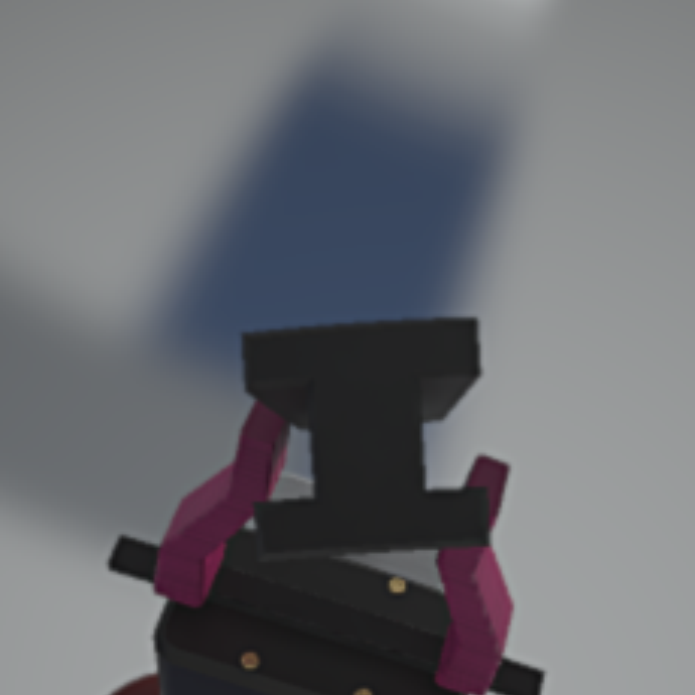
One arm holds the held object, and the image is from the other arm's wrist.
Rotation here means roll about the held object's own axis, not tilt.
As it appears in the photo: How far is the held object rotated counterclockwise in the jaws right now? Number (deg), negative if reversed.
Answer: 22
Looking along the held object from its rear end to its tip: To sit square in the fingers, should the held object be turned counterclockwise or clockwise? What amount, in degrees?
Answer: counterclockwise, 22°
